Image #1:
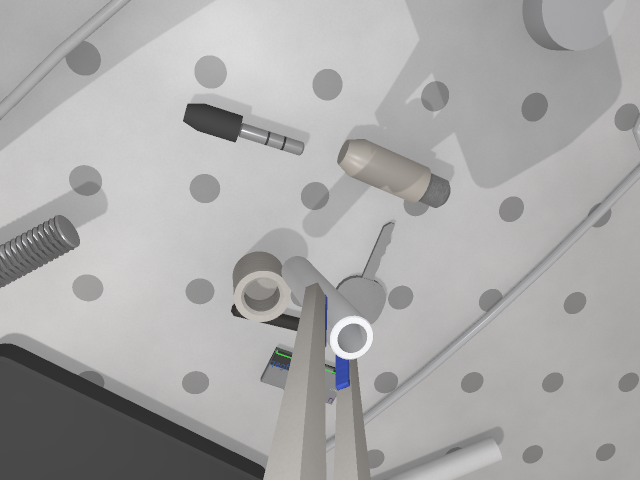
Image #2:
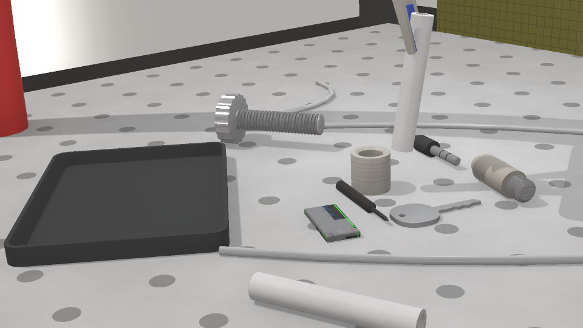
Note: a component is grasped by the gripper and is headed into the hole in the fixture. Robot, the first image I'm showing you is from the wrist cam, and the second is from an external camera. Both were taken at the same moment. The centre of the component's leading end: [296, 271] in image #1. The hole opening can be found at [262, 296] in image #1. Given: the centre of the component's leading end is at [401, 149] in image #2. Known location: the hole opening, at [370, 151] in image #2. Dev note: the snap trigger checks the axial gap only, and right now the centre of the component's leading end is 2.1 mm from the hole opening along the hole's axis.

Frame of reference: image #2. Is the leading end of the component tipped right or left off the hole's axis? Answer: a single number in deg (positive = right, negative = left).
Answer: -8.3
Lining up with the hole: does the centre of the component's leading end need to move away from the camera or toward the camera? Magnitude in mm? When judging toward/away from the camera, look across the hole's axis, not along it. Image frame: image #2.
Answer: Away, 1.0 mm
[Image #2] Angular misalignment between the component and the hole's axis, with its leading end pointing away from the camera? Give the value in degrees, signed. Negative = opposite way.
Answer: -3.7
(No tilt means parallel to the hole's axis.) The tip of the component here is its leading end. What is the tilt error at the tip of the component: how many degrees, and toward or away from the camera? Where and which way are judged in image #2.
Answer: 3.7° toward the camera
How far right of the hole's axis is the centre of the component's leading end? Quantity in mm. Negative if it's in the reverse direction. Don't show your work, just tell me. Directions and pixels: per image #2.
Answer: 19.9
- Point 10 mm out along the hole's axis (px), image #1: [264, 306]
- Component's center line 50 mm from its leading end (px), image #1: [323, 303]
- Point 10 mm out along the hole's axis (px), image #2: [370, 137]
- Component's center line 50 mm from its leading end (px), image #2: [413, 71]
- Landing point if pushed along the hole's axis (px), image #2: [401, 152]
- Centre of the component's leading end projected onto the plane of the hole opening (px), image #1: [296, 269]
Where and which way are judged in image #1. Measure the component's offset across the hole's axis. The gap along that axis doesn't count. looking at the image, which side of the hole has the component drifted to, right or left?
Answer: right
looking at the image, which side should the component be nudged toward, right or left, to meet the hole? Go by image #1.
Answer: left
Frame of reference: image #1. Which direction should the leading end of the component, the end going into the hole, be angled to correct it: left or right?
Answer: right
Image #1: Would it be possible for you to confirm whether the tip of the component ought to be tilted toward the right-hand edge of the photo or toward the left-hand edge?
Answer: It ought to be tilted toward the right-hand edge.
